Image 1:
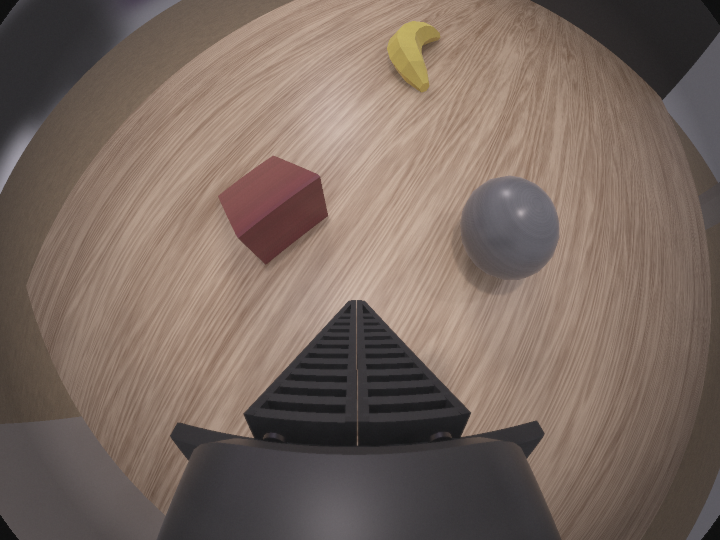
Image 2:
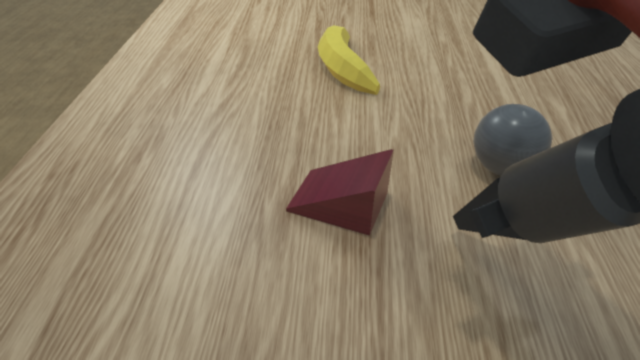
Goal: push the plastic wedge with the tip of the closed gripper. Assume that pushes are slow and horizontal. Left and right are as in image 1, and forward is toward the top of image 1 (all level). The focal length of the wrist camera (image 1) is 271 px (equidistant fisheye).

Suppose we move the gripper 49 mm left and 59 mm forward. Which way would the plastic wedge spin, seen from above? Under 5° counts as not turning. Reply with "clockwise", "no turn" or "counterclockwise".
no turn
